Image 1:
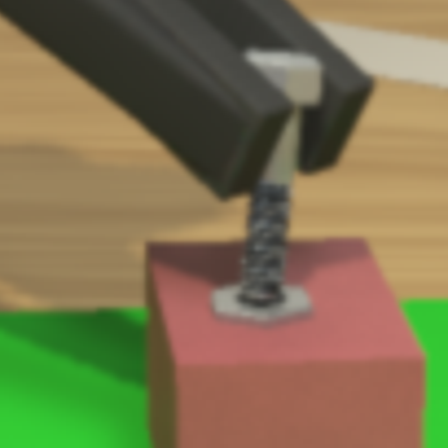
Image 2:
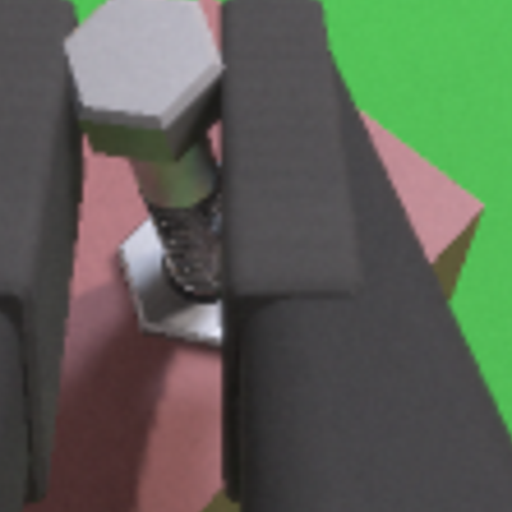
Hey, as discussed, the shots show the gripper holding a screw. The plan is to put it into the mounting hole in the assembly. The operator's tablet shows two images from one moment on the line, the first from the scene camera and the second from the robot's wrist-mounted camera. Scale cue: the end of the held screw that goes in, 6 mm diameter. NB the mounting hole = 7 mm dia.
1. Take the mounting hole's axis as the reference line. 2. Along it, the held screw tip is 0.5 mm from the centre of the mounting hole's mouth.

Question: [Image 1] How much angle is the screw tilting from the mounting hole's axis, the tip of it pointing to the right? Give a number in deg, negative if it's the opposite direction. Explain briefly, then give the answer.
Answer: Tip at (261, 294)
30 mm back along its center line: (282, 63)
If it were straight, that would be at (261, 66)
The difference has a component of 20.6 px to the right
At about 7.97 px/mm, that's 20.6 / 7.97 = 2.6 mm
Its back end leans asin(2.6 / 30) = 5° that way, so its tip points to the left
=> -5
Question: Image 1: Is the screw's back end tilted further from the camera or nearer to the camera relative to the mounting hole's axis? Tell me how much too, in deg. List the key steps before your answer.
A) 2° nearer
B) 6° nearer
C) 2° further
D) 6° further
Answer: If it were straight, the screw would be seen about 72° from end-on
It's seen about 78° from end-on
Its back end leans 78 - 72 = 6° further from the camera, so its tip points nearer to the camera
=> D
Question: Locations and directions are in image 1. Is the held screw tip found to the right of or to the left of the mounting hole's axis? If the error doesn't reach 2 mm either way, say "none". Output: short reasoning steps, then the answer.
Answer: Tip at (261, 294), mounting hole at (261, 298)
Gap along the axis ≈ 0.5 mm
Pushed straight in, it lands at (261, 298)
Its miss has a component of 0.0 px to the right
Scale that way ≈ 7.74 px/mm
Offset = 0.0 / 7.74 = 0.0 mm
=> none
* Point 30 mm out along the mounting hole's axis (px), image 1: (261, 70)
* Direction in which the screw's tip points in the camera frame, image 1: [-0.11, 0.96, 0.27]
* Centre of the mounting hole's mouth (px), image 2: (206, 262)
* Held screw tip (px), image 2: (206, 259)
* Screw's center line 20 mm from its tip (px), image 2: (165, 138)
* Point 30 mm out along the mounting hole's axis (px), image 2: (207, 60)
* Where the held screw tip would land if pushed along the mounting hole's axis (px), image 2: (206, 262)
